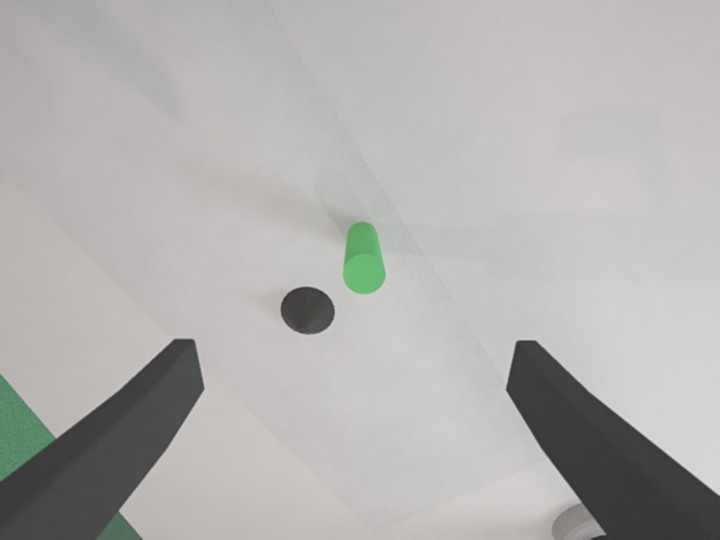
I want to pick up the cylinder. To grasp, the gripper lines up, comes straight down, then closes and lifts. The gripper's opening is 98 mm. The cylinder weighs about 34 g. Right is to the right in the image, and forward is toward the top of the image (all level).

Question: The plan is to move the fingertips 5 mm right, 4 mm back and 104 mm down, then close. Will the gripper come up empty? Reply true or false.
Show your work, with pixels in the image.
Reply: Open fingertips: [285, 263] and [444, 264]
Their height above the table: 62 mm
Way in: clear.
The fingers overlap it by 18 mm from their tips.
Width at the pads: 24 mm
Once gripped, the pads press on it head-on.
Weight: about 34 g
Center of mass: [363, 252], 1 mm horizontally from the middle of where it's gripped
The pads can hold that.
Answer: false

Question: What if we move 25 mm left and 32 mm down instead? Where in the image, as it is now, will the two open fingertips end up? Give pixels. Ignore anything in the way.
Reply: [175, 315] and [415, 316]

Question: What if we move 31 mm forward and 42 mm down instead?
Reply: [233, 235] and [477, 237]

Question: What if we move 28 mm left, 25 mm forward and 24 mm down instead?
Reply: [138, 265] and [415, 267]

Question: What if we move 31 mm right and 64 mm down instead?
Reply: [319, 283] and [516, 285]

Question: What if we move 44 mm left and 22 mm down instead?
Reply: [110, 328] and [370, 329]

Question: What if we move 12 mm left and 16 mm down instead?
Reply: [185, 337] and [457, 339]

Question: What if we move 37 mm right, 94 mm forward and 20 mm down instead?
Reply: [310, 29] and [670, 35]
